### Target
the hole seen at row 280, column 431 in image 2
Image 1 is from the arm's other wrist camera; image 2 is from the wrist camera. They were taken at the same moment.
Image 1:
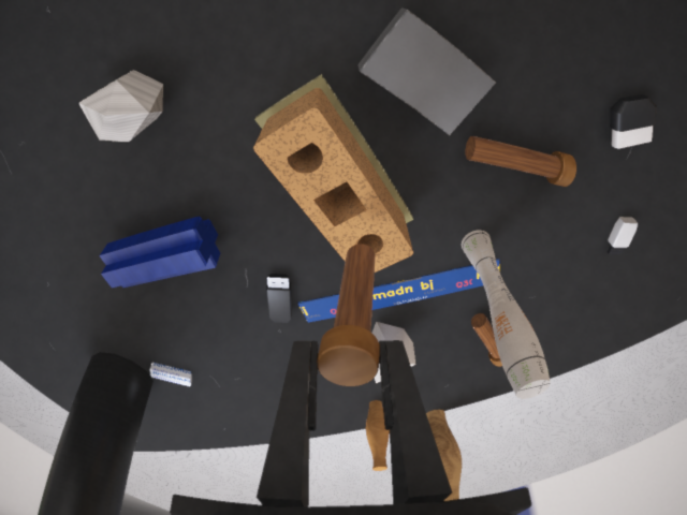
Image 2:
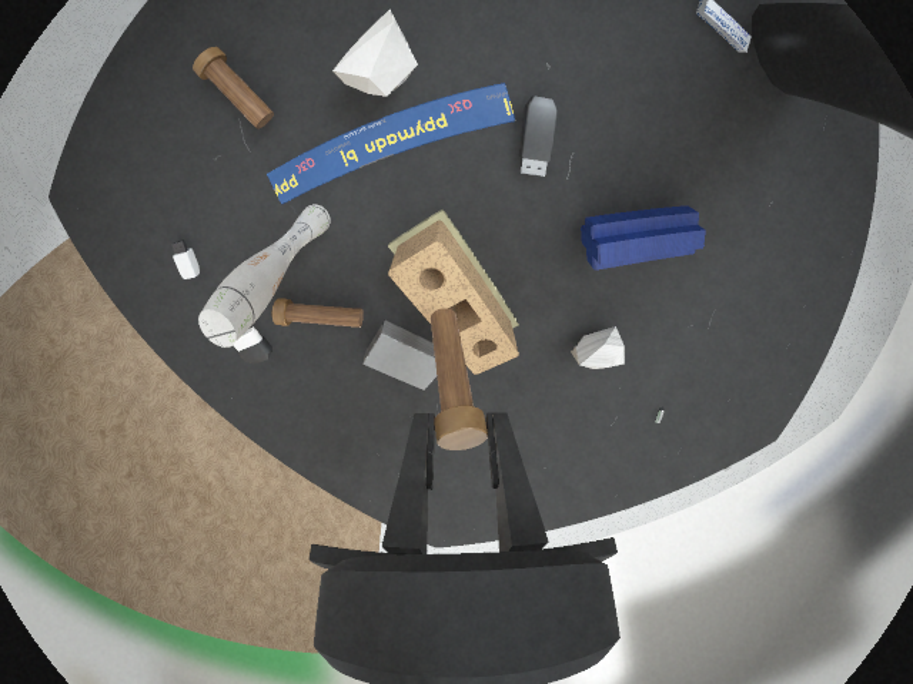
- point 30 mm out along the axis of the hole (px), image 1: [375, 287]
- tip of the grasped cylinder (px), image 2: [443, 317]
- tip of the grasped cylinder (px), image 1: [360, 256]
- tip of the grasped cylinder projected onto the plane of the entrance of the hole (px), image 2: [444, 296]
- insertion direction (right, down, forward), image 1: [-0.02, -0.65, 0.76]
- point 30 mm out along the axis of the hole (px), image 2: [428, 312]
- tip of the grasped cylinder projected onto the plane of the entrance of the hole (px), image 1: [358, 229]
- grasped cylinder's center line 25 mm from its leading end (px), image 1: [356, 290]
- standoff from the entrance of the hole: 20 mm
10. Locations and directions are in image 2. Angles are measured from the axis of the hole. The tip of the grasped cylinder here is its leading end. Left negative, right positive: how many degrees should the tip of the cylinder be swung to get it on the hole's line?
7°
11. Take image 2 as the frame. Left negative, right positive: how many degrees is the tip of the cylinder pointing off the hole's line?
-7°
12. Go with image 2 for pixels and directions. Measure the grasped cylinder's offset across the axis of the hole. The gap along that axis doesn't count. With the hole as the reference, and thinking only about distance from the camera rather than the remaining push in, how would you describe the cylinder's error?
Further from the camera than the target
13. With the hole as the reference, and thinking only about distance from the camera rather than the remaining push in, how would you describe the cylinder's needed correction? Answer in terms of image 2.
Closer to the camera
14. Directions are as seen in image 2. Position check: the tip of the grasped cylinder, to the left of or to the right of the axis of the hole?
right
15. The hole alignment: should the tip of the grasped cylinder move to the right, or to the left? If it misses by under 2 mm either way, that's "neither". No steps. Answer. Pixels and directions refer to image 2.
left
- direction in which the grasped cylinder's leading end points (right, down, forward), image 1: [0.10, -0.53, 0.84]
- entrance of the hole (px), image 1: [370, 246]
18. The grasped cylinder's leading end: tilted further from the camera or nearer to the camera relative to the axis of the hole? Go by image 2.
nearer
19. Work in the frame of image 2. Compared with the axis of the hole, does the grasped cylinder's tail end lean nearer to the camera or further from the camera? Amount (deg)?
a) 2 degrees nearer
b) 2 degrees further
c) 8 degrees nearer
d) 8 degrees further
d
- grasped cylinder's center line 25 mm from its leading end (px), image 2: [449, 356]
